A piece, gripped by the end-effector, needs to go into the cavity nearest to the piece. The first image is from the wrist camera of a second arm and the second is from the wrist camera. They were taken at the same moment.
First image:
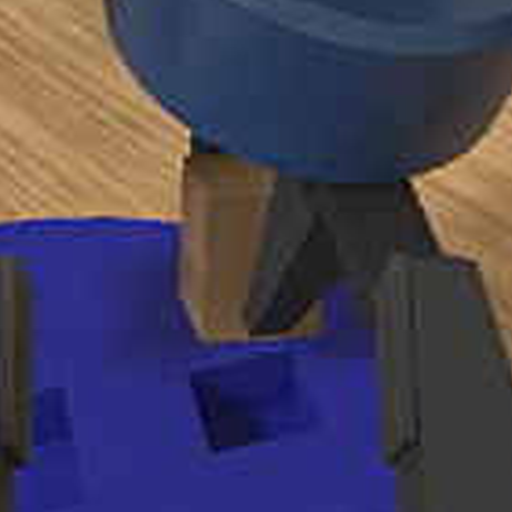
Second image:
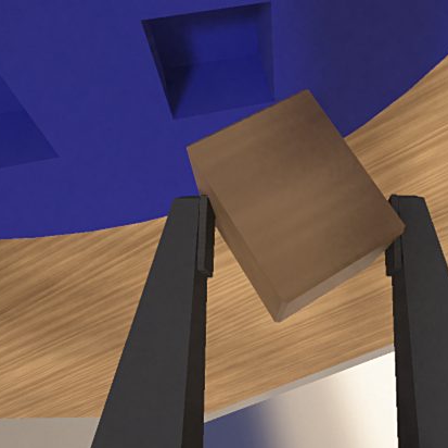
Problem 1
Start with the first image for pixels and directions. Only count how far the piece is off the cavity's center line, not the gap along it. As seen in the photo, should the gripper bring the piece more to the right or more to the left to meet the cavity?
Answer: It should bring it more to the left.
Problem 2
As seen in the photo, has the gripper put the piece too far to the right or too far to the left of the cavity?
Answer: It has put it too far to the right.
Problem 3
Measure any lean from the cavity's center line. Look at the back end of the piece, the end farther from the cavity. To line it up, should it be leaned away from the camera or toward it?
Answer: Toward it
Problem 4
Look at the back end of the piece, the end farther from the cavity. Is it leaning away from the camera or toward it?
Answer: Away
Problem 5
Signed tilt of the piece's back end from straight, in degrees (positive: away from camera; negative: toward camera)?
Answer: +19°
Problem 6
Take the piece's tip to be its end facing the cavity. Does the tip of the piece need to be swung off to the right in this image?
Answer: Yes.
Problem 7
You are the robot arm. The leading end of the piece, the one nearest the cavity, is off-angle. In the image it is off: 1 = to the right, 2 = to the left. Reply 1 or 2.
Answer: 2
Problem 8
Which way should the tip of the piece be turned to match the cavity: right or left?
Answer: Right
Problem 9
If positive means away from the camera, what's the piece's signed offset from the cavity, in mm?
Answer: +2.0 mm
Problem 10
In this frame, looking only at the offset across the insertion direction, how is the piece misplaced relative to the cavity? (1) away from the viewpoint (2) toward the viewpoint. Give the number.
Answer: 1
